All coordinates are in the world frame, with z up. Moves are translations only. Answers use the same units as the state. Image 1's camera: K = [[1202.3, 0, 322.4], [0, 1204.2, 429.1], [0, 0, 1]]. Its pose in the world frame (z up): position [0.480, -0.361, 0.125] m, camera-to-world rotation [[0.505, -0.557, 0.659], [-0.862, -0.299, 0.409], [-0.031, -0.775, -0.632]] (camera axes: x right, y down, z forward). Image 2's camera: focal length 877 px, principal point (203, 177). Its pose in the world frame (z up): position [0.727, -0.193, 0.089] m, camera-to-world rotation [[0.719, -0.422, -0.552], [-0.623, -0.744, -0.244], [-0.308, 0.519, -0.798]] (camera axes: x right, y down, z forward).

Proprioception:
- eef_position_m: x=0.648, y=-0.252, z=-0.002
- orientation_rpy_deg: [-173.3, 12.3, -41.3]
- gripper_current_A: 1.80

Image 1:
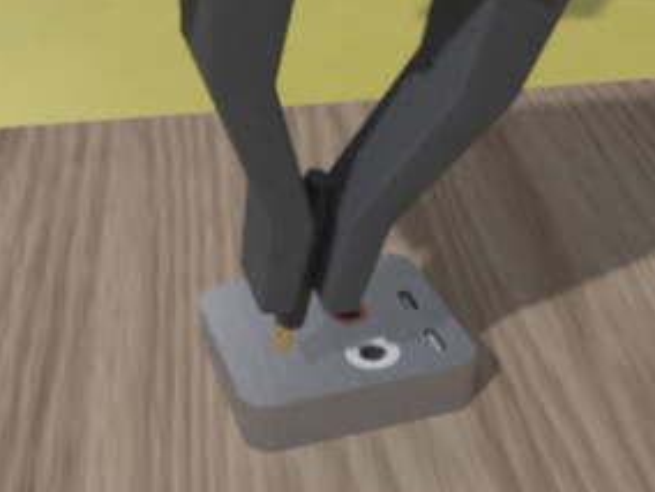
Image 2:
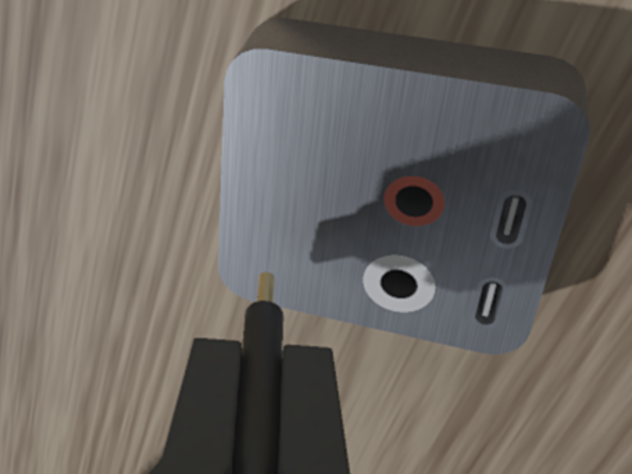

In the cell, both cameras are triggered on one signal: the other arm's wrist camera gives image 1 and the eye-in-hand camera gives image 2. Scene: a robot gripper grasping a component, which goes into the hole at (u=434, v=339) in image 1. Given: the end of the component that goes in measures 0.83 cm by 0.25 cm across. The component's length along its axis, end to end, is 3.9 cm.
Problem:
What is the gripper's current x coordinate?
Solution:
0.648 m
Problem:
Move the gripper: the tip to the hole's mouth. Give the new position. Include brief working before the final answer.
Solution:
Now at x=0.648, y=-0.252, z=-0.002
Move by x=0.026, y=-0.023, z=-0.008
x: 0.648 + 0.026 = 0.674
y: -0.252 - 0.023 = -0.275
z: -0.002 - 0.008 = -0.010
=> x=0.674, y=-0.275, z=-0.010
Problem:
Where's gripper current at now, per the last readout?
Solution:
1.80 A
